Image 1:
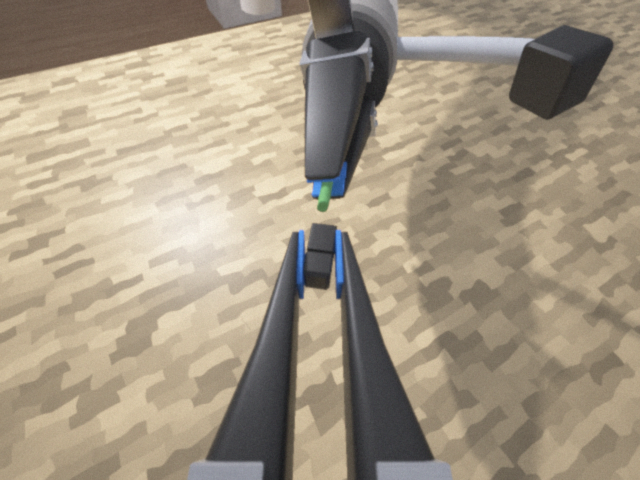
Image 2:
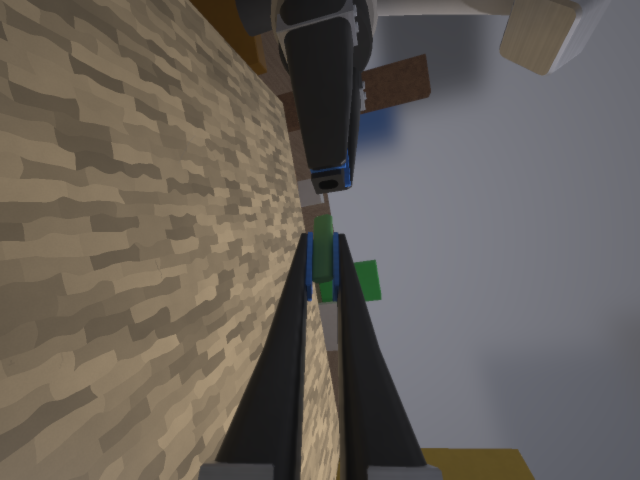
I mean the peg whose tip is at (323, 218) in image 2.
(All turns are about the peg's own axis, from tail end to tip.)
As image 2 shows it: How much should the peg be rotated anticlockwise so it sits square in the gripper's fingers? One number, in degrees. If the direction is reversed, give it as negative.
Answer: -26.5
